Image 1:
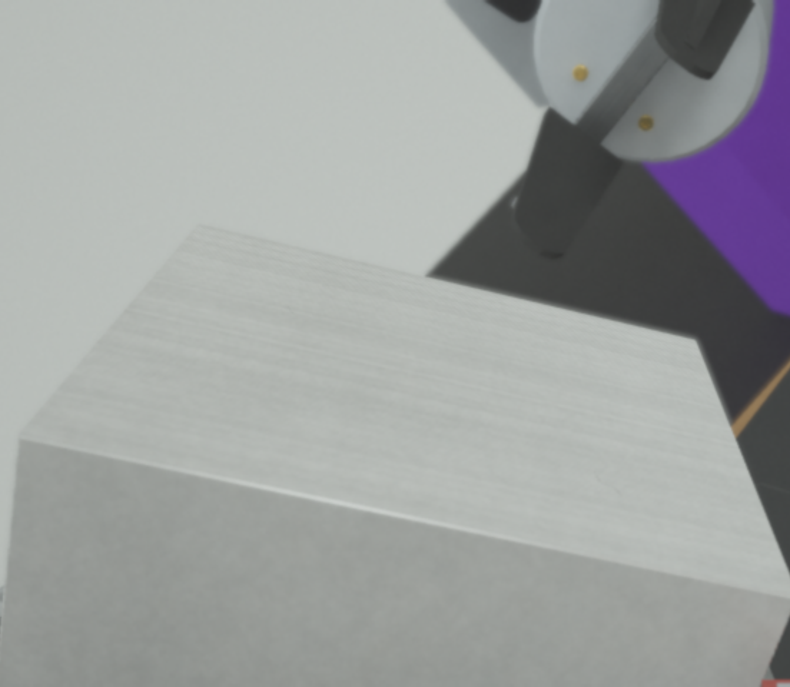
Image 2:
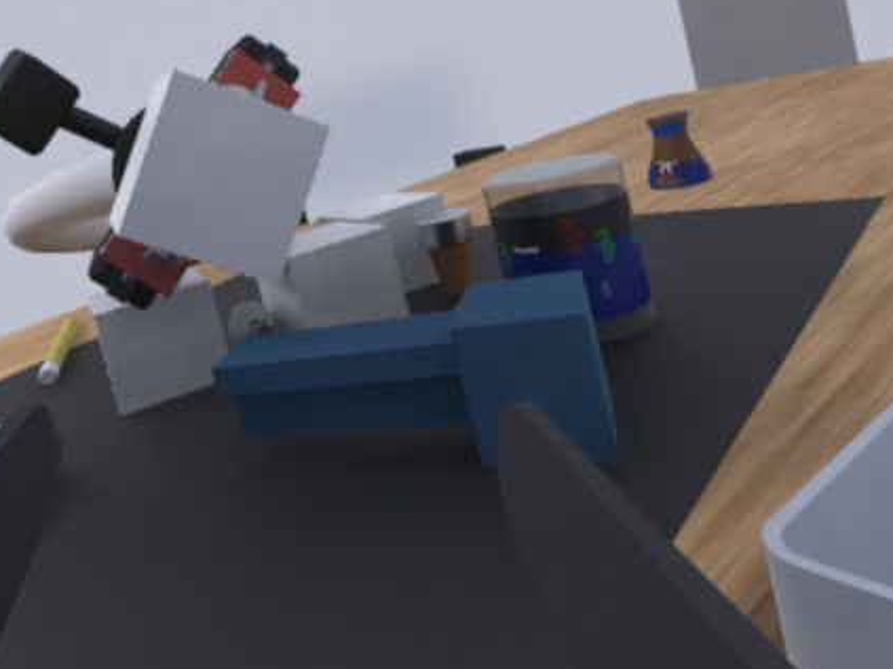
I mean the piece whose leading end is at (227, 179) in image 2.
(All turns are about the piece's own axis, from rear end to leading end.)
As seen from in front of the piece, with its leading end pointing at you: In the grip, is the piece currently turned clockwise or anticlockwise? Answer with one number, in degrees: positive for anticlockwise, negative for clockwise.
+15

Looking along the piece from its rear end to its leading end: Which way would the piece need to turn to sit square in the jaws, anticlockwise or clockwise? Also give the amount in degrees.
Anticlockwise, 15 deg

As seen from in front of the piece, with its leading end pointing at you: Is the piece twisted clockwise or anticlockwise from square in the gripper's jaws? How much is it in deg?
Anticlockwise, 15 deg
